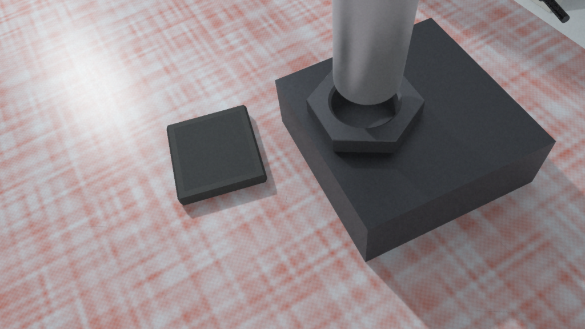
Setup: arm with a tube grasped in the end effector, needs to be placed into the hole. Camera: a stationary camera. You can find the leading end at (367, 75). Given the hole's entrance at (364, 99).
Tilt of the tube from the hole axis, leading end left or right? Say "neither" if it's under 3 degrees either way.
neither
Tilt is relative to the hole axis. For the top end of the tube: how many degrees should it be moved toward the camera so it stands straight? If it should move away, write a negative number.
-9°
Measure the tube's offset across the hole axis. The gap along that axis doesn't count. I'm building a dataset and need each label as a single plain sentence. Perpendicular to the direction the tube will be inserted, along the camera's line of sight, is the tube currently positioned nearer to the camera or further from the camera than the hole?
It is positioned further from the camera.
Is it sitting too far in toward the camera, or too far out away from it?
Too far out away from it
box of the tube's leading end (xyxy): [333, 48, 402, 104]
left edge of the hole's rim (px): (331, 98)
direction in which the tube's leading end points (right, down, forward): [0.08, 0.42, 0.90]
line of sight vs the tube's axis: 36 degrees
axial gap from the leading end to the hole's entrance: 0.0144 m
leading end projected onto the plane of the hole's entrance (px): (366, 95)
